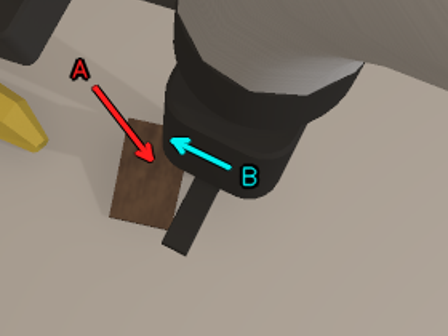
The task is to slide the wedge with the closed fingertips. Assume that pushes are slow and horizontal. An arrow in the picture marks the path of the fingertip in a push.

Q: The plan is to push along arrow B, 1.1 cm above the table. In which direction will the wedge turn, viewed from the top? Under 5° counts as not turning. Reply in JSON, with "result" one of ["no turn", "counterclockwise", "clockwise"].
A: {"result": "counterclockwise"}
